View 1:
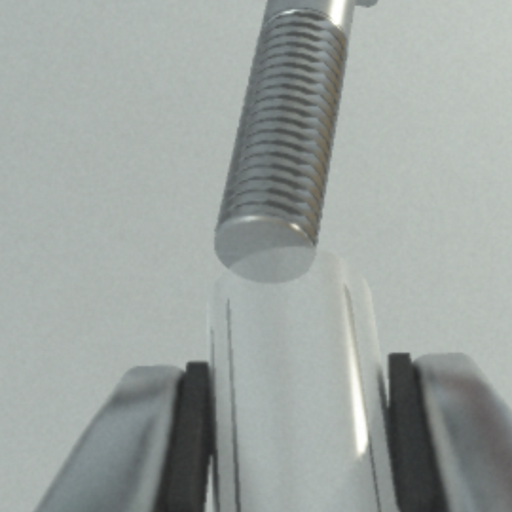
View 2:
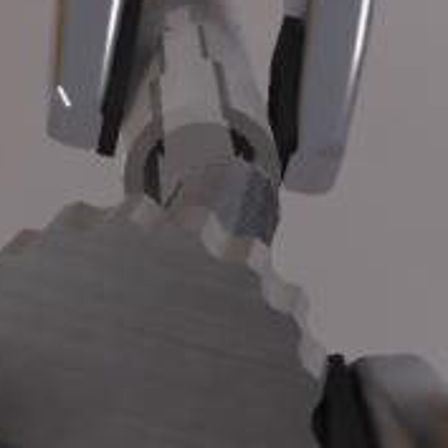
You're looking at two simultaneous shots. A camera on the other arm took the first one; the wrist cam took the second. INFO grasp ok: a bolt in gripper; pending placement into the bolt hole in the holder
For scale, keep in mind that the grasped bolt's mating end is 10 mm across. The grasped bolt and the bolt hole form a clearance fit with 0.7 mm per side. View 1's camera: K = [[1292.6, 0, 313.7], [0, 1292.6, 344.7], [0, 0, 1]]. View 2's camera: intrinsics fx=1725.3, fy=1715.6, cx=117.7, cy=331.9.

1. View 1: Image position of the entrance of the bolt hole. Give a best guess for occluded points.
(289, 307)
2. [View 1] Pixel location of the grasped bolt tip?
(263, 252)
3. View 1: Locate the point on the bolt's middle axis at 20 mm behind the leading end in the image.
(291, 107)
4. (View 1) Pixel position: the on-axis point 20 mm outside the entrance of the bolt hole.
(276, 167)
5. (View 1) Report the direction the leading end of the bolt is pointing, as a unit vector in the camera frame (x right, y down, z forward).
[-0.12, 0.80, -0.59]
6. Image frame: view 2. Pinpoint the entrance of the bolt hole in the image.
(202, 178)
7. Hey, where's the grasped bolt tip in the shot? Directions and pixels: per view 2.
(227, 208)
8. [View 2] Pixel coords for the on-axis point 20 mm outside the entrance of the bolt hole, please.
(214, 259)
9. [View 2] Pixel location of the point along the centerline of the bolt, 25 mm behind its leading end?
(191, 277)
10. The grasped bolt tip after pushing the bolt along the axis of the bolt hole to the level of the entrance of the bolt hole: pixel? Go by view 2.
(222, 180)
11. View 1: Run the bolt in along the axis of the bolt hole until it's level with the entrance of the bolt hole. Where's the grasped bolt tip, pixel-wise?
(267, 308)
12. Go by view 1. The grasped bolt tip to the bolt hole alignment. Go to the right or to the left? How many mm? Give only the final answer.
Right, 1.9 mm
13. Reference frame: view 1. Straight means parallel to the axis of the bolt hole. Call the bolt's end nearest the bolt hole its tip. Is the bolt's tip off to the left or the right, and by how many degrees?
The left, 12°
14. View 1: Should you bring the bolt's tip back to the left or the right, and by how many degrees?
The right, 12°
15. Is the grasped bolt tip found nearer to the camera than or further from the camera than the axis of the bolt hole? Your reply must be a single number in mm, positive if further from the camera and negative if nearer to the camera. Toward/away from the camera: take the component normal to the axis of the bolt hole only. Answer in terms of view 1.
-0.2
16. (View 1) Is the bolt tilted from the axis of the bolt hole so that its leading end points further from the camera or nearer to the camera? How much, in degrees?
Further, 6°
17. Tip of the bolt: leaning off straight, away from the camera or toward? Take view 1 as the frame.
Away
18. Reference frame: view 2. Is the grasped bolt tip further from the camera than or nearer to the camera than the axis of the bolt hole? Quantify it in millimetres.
Further, 0.6 mm
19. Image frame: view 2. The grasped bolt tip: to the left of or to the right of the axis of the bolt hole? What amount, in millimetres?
Right, 1.9 mm
